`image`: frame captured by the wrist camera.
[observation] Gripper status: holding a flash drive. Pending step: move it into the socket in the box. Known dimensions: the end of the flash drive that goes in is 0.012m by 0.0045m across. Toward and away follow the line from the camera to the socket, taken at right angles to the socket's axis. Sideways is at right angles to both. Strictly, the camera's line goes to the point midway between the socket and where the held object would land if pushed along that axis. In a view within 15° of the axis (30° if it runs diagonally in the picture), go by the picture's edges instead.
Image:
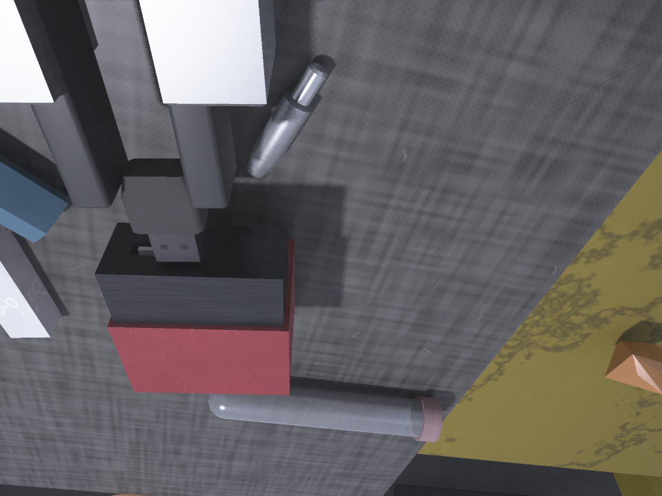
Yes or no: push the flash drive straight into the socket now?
No. Shift the flash drive 6 mm left and 7 mm away from the camera. Then slide it straight in.

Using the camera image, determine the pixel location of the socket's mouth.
(154, 248)

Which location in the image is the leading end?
(180, 256)

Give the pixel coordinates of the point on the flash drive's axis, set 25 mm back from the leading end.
(160, 181)

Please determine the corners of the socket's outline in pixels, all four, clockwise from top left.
(133, 241), (179, 243), (175, 256), (128, 254)

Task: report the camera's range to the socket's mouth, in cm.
15.2 cm

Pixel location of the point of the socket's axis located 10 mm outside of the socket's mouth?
(147, 221)

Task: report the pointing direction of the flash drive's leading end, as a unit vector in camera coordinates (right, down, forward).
[-0.01, 0.72, 0.69]

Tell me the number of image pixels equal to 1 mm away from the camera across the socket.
2.4

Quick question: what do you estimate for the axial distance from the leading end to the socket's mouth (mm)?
2 mm

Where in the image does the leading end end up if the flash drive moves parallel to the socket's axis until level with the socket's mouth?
(181, 261)
